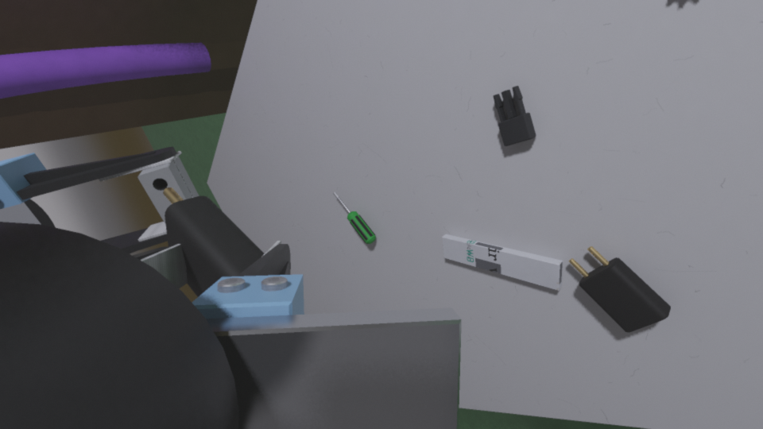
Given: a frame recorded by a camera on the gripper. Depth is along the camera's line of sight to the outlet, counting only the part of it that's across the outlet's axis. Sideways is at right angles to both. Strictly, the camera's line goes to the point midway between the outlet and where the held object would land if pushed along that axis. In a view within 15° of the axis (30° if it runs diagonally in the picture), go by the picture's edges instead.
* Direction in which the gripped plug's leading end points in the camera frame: [-0.73, -0.54, 0.42]
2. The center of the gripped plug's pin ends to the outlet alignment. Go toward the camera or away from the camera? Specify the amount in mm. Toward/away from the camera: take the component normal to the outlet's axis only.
Toward, 0.4 mm
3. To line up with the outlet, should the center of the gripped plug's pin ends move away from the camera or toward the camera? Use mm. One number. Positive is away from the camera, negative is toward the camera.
-0.4
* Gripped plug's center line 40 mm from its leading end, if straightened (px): [158, 245]
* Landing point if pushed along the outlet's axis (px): [171, 203]
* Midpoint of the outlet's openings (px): [170, 202]
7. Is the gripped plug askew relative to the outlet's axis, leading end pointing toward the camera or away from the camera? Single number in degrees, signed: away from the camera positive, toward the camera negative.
-9
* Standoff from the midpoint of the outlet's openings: 6.9 mm
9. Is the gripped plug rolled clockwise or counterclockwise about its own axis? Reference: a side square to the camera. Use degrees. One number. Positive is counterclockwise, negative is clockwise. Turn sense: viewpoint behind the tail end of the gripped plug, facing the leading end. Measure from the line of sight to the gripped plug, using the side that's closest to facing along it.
-25
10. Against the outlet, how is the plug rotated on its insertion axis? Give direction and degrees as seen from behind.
Clockwise 18°
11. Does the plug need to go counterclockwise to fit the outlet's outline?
Yes
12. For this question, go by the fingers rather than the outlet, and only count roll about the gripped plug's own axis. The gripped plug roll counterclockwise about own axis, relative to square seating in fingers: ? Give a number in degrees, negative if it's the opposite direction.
-17
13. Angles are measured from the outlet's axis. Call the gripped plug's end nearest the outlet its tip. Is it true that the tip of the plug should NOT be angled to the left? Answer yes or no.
yes
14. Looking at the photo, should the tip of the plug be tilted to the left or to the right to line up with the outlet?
To the right.
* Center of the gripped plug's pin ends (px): [169, 208]
